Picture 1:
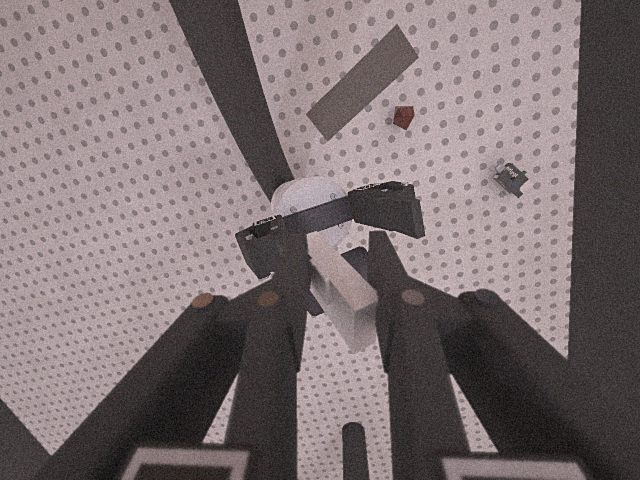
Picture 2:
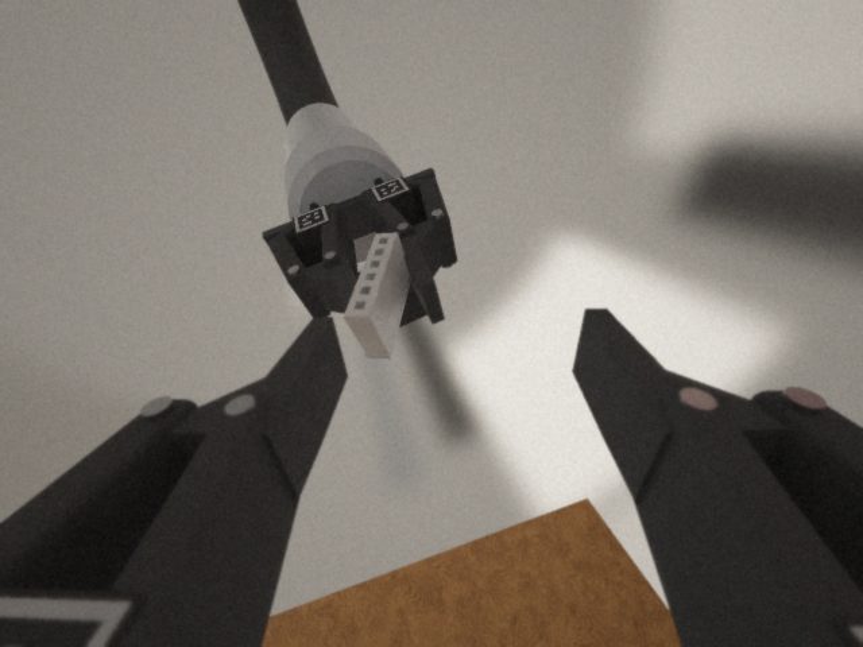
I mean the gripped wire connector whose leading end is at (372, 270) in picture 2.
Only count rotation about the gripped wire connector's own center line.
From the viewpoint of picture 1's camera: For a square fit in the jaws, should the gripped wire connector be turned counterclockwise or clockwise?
clockwise

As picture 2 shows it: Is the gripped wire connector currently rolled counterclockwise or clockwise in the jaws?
clockwise
